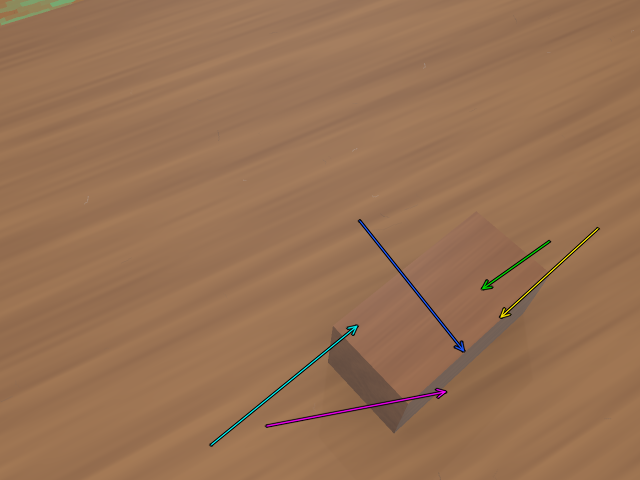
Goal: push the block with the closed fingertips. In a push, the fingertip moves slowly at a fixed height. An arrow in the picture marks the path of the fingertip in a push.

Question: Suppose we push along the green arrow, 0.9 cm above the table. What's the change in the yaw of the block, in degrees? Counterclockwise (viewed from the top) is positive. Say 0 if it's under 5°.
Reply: 0
